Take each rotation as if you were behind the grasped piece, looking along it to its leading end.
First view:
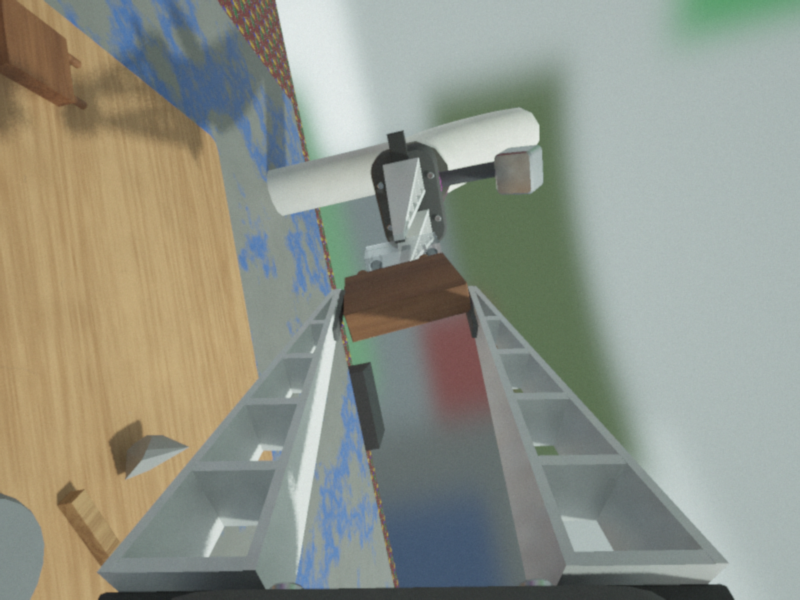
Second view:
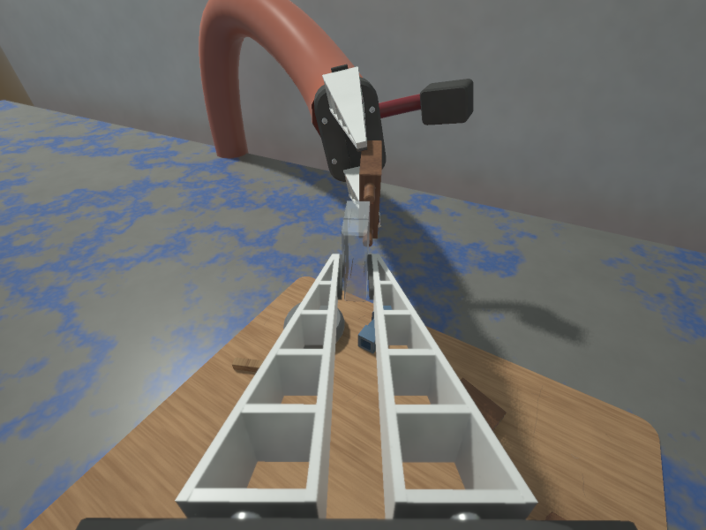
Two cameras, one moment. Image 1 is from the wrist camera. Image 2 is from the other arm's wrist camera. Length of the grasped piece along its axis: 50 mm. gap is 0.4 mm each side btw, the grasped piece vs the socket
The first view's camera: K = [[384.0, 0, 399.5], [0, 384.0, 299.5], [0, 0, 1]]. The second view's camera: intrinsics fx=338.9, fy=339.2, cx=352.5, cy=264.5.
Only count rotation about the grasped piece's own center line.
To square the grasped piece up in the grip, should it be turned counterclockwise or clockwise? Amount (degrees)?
Clockwise, 11 deg

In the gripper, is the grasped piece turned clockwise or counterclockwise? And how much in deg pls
Counterclockwise, 11 deg

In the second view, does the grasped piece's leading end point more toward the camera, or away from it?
Toward

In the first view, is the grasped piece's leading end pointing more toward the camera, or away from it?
Away
